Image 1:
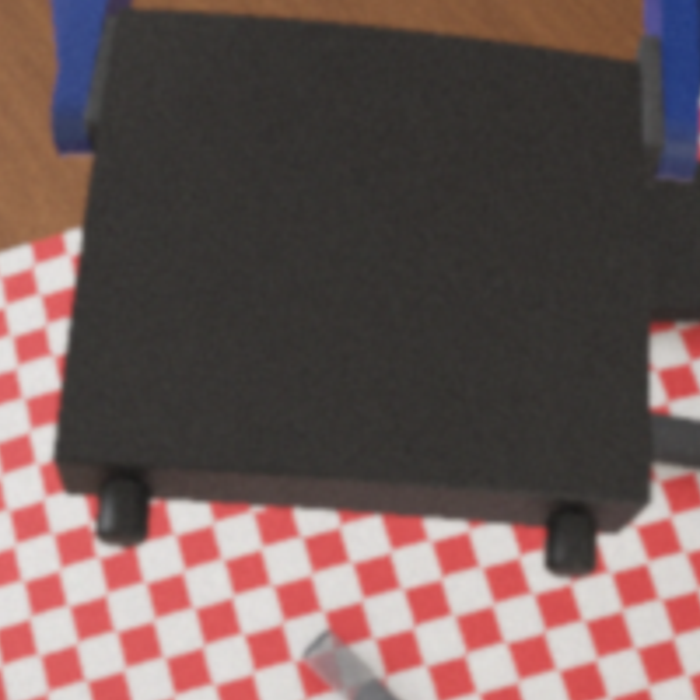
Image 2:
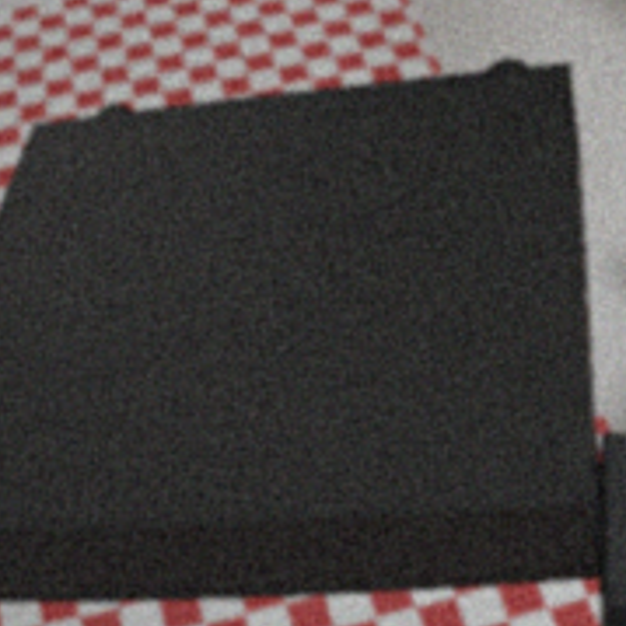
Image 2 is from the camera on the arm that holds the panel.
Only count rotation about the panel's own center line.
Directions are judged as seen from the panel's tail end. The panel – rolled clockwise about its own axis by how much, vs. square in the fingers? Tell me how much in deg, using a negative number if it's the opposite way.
-7
